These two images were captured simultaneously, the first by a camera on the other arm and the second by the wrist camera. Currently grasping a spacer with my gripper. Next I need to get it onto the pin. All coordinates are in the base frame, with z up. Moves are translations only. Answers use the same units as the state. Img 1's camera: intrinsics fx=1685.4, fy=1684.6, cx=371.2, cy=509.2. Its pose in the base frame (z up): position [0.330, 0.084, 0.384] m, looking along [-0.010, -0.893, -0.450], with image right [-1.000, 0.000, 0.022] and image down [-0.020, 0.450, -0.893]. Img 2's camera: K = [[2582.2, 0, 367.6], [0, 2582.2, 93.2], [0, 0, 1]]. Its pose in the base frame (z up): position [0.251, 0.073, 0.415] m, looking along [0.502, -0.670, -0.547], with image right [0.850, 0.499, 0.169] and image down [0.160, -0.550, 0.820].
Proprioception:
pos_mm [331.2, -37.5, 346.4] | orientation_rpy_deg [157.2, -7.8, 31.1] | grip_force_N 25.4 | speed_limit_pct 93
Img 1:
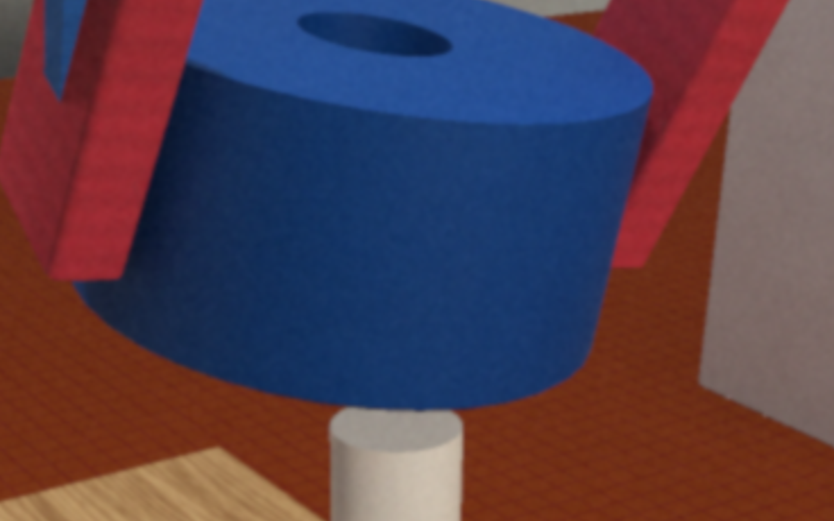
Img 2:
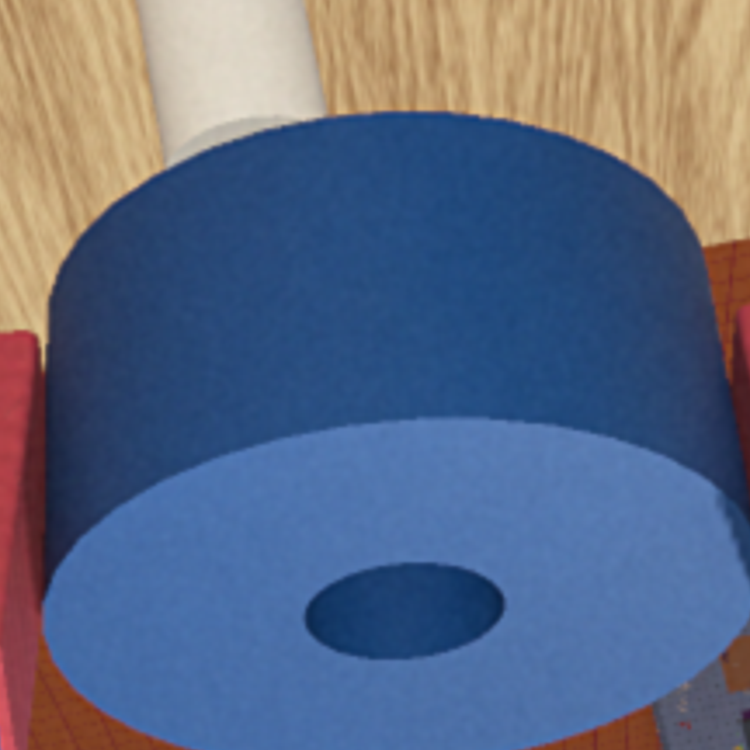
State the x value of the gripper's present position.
331.2 mm
